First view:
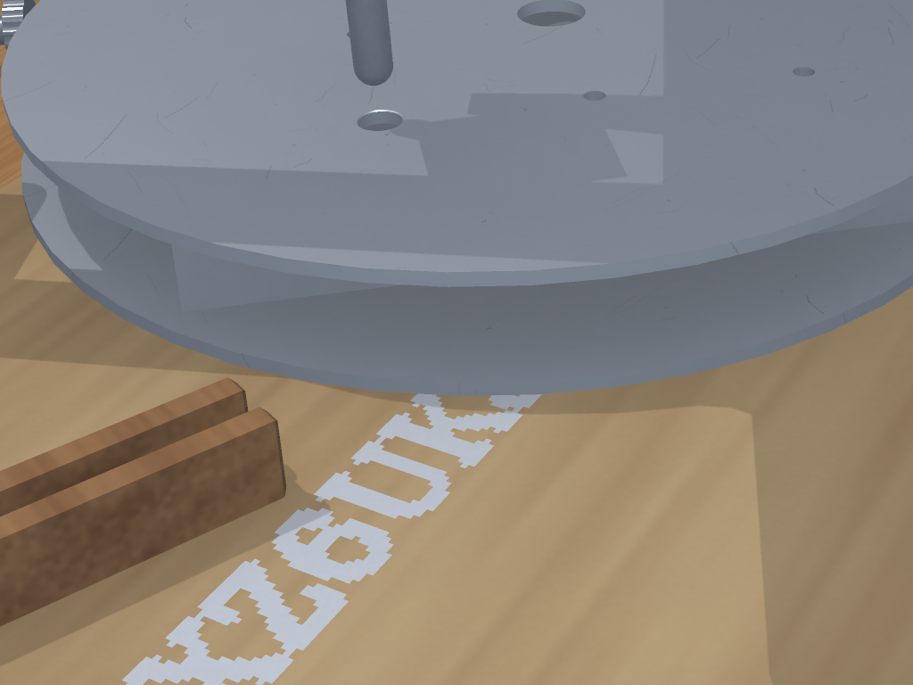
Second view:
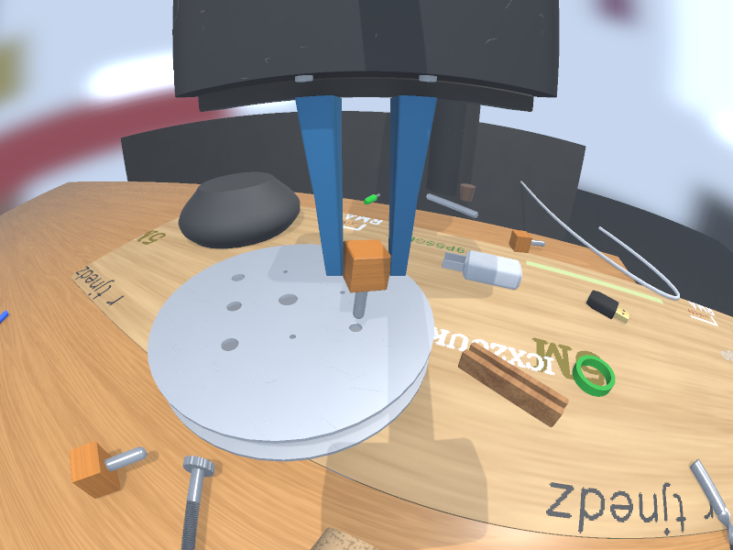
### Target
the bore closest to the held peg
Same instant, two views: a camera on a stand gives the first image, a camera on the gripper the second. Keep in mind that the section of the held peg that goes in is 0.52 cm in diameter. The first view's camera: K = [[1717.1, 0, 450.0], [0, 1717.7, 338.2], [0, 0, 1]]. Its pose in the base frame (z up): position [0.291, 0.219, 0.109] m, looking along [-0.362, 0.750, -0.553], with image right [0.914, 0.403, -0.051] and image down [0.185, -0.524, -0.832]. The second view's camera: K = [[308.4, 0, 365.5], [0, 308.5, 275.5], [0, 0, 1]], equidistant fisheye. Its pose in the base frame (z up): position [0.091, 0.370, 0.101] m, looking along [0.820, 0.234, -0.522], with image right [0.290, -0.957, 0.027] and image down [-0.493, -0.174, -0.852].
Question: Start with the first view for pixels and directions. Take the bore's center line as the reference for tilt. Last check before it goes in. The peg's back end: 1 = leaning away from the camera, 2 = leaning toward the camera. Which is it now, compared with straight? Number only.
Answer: 2

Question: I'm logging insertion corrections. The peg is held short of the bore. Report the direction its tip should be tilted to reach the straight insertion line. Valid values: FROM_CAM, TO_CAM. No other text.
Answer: TO_CAM

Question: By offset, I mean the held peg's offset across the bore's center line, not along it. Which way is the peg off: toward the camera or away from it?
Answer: Toward the camera, 1.0 mm.

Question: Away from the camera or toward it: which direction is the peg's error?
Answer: Toward the camera.

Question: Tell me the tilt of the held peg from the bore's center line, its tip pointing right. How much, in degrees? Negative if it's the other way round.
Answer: +1

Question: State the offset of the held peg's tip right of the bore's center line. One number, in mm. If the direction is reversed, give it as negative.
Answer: -0.2

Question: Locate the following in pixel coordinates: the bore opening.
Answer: [380, 120]

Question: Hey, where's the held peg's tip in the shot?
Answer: [375, 82]

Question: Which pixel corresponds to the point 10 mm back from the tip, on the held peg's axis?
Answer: [367, 14]

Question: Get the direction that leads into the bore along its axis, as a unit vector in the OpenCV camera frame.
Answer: [0.05, 0.83, 0.55]

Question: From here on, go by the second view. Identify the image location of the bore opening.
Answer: [355, 327]

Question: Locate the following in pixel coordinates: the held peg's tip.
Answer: [358, 317]

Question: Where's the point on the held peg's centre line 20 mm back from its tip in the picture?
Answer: [363, 280]

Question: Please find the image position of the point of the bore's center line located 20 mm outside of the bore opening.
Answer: [356, 291]

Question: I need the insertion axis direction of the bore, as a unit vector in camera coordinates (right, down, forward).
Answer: [-0.03, 0.85, 0.52]

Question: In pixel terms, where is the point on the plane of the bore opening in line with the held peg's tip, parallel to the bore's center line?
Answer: [357, 327]

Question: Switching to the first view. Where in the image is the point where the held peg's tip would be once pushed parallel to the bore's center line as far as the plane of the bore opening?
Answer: [378, 123]

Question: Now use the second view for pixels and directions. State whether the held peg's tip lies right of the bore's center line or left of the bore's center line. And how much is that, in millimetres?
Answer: right, 1.0 mm
